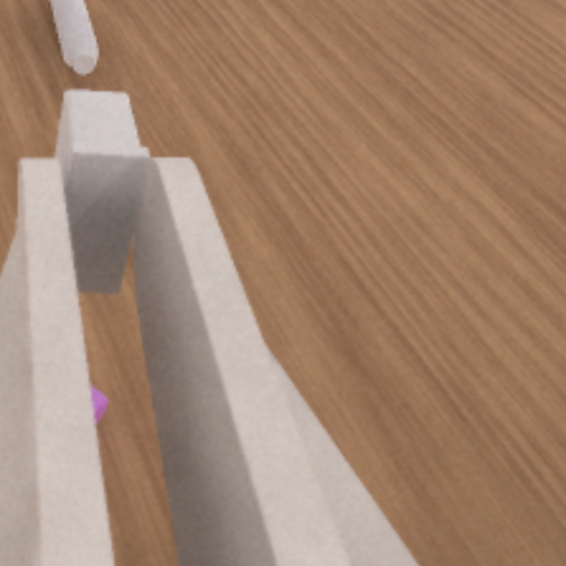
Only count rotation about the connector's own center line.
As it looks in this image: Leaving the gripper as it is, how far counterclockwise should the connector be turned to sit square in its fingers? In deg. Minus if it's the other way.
4
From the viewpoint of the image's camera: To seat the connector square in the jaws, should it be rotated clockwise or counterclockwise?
counterclockwise
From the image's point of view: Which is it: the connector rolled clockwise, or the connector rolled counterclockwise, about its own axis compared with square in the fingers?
clockwise
